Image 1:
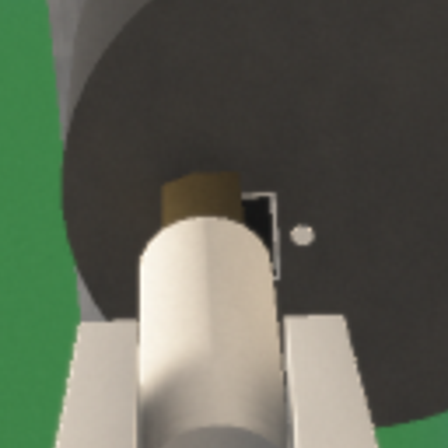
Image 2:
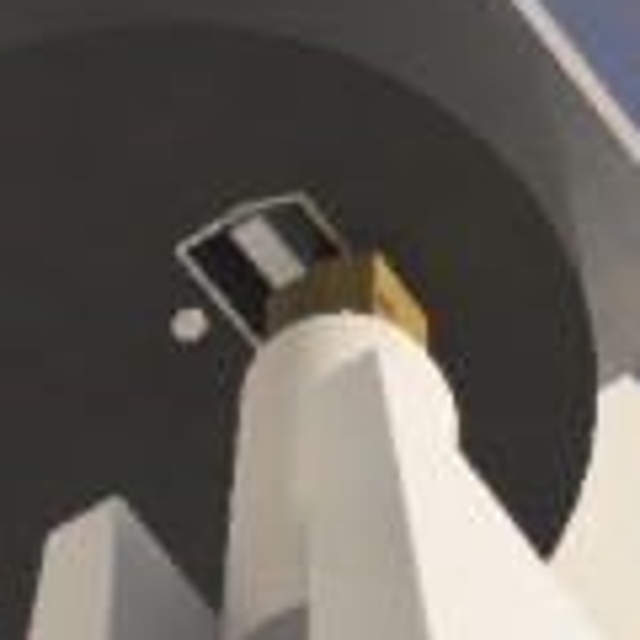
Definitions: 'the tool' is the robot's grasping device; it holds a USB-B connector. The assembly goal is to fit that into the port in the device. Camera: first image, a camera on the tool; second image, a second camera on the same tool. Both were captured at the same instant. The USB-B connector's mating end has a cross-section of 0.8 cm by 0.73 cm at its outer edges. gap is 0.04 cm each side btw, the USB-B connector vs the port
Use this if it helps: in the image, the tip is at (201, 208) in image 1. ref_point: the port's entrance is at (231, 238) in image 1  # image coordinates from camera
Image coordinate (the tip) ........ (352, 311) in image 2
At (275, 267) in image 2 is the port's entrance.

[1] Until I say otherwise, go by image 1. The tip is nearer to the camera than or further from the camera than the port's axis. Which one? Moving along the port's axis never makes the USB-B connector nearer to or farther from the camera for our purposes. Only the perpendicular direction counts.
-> nearer
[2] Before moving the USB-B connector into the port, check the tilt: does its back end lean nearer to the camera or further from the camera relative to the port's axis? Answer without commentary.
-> further
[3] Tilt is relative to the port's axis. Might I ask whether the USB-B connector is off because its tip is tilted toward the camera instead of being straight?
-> Yes
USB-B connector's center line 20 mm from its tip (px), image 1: (208, 325)
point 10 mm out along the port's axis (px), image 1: (234, 291)
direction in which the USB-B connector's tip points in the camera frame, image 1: [0.00, -0.46, 0.89]
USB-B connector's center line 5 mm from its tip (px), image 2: (350, 349)
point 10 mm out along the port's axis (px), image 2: (276, 346)
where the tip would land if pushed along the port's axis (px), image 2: (351, 296)
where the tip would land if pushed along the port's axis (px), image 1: (201, 198)
